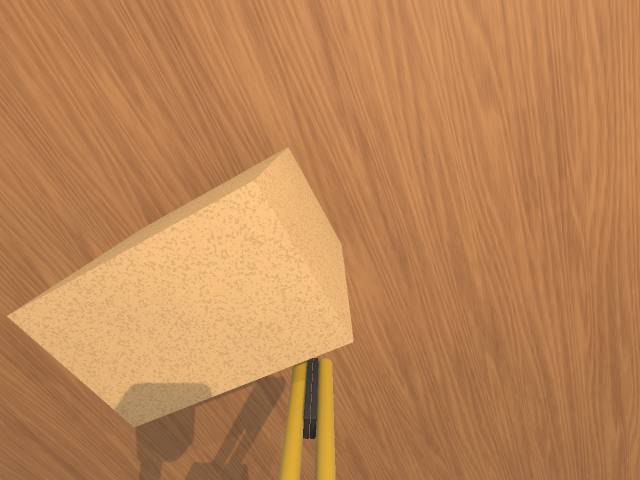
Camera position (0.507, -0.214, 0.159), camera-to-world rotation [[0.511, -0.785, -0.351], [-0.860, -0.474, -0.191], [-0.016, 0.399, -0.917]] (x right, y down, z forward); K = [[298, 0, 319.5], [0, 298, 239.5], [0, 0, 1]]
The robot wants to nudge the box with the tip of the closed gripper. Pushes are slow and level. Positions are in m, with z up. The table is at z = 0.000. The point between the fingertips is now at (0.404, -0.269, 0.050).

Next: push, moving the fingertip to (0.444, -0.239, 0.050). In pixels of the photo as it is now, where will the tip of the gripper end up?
(298, 280)

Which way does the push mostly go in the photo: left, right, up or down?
up

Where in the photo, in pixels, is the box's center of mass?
(220, 270)

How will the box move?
It slides, and turns counterclockwise by about 20° (seen from above).

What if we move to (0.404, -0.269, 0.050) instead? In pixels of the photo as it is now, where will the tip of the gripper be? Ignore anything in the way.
(312, 367)

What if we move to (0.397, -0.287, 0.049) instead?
(336, 387)

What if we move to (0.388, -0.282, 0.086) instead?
(316, 475)
